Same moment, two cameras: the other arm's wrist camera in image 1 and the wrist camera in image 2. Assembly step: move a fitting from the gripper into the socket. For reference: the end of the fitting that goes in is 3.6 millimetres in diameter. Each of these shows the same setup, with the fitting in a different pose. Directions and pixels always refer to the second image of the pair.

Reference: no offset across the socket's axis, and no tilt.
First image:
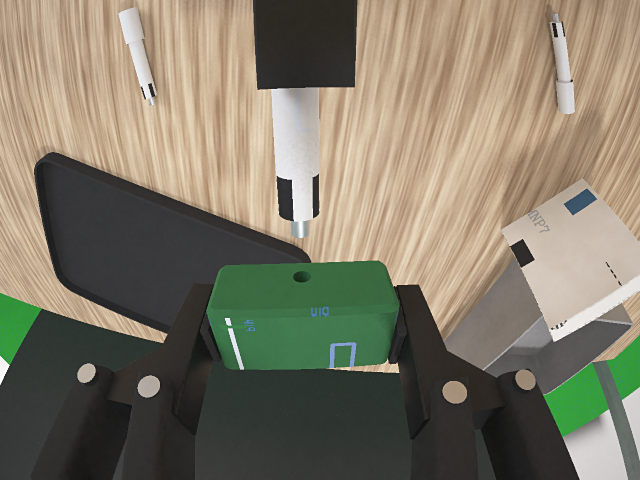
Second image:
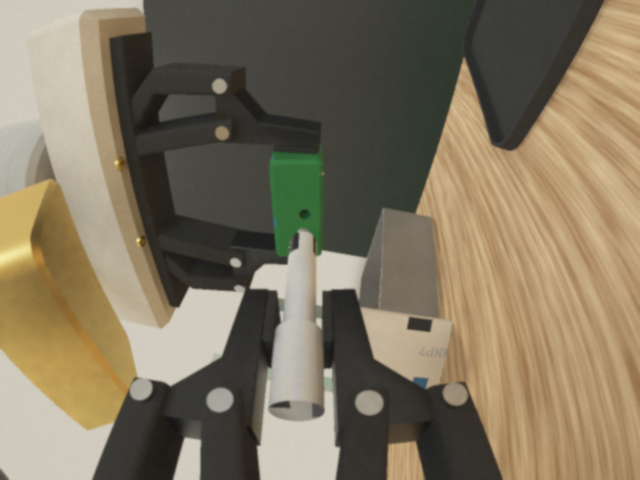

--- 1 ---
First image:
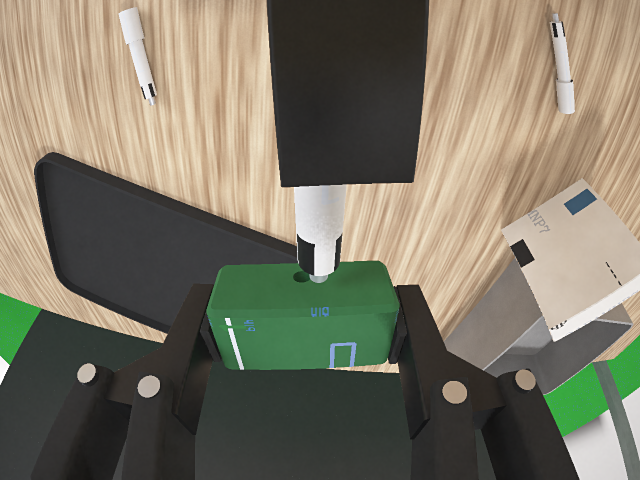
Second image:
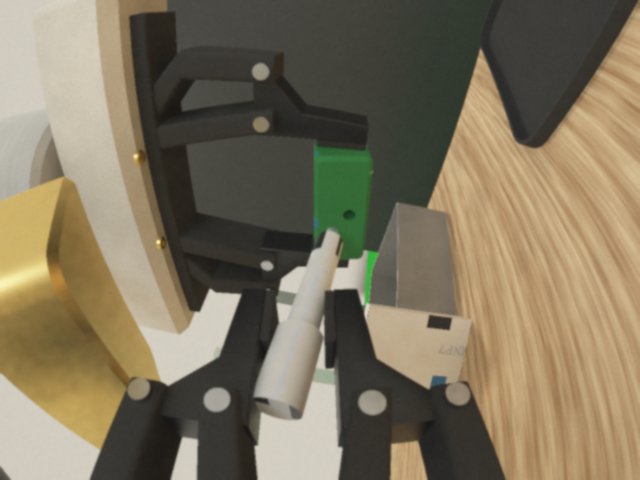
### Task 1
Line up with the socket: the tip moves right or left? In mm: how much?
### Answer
Right, 6 mm
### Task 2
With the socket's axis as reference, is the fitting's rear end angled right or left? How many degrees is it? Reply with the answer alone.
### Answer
Left, 13°
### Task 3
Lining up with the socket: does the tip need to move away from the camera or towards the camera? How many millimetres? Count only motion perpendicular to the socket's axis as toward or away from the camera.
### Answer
Towards, 3 mm
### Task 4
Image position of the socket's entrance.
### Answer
(349, 215)

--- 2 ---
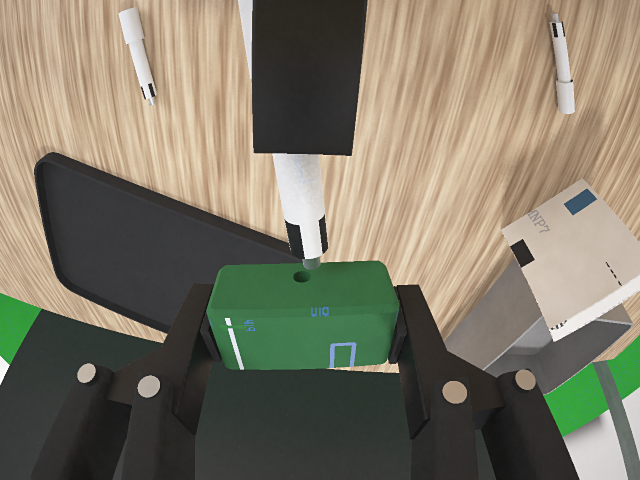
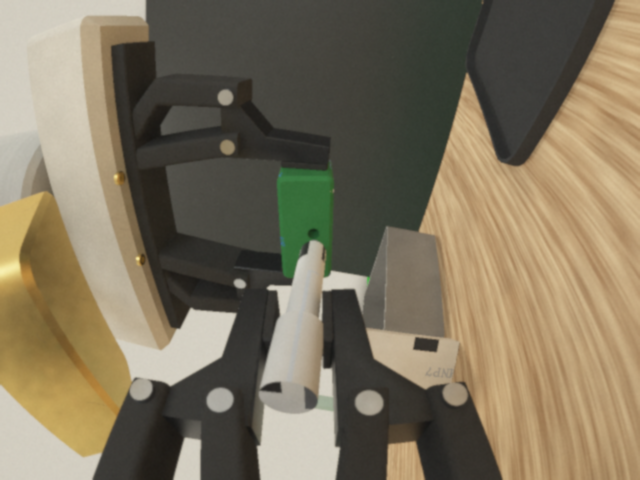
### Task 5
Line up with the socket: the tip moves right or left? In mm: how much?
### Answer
0 mm
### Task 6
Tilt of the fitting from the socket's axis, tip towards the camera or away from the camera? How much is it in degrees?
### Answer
Away, 6°
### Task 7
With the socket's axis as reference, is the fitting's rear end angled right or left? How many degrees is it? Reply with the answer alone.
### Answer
Left, 5°
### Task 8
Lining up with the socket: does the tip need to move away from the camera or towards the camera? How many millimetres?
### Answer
Towards, 2 mm
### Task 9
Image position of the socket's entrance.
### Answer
(313, 233)

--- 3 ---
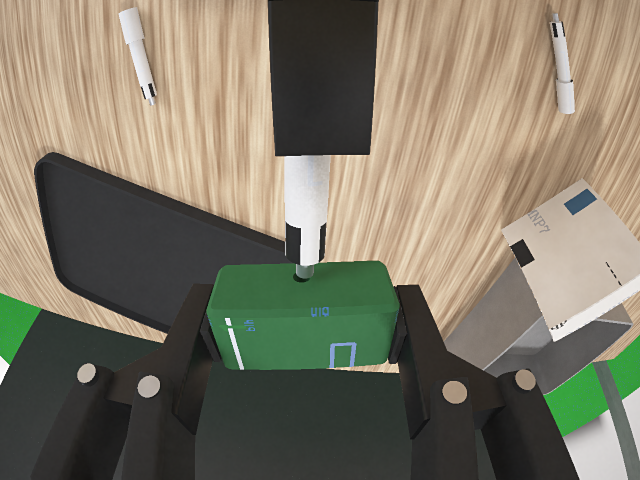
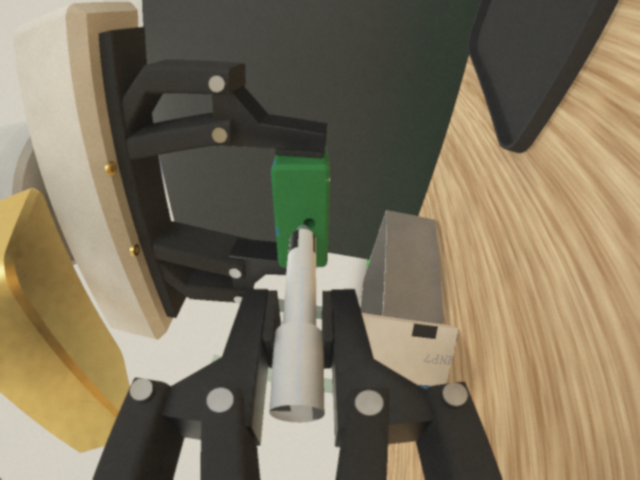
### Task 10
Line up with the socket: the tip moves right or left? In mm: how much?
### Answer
Right, 2 mm
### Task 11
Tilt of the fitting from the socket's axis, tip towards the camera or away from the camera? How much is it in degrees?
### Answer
Towards, 3°
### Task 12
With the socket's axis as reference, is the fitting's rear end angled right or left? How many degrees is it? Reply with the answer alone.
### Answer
0°
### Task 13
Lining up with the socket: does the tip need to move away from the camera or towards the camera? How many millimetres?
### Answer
Towards, 1 mm
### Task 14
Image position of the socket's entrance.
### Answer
(309, 223)
